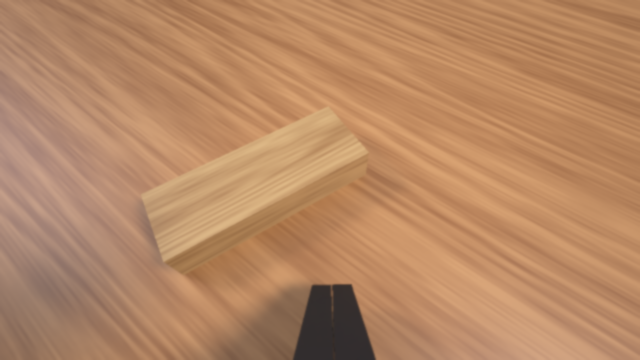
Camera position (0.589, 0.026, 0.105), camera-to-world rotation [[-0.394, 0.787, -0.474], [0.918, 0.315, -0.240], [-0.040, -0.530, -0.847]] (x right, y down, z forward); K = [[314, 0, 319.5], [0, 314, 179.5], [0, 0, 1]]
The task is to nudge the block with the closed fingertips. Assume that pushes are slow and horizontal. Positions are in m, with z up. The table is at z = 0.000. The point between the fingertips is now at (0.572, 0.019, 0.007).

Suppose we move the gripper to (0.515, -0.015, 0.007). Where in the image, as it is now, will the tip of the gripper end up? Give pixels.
(306, 133)

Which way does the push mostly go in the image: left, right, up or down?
up

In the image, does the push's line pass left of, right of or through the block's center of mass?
Right of it

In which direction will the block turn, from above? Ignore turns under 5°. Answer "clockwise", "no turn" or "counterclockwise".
counterclockwise

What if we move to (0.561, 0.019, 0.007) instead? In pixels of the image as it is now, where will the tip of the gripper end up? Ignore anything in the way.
(345, 268)

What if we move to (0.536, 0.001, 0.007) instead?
(322, 186)

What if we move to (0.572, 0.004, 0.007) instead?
(287, 282)

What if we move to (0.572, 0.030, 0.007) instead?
(367, 318)

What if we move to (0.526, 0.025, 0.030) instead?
(407, 144)
